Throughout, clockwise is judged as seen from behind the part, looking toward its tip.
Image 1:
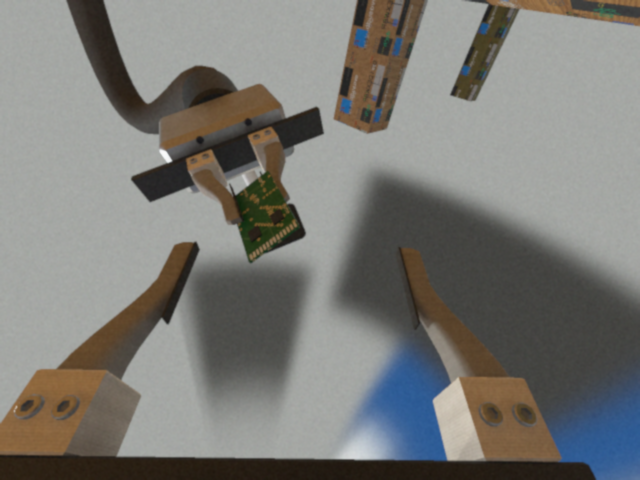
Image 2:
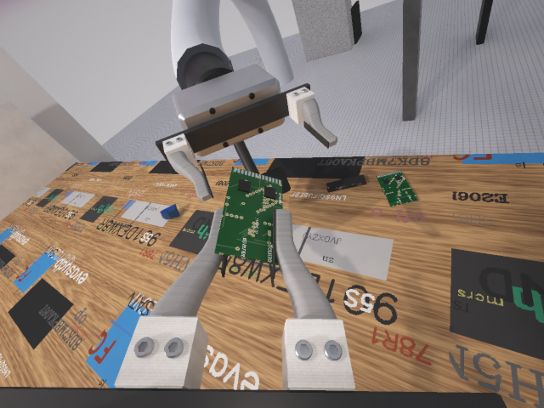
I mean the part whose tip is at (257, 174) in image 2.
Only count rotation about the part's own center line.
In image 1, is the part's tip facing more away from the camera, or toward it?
toward
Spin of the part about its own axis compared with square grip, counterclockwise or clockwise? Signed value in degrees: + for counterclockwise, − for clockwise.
-18
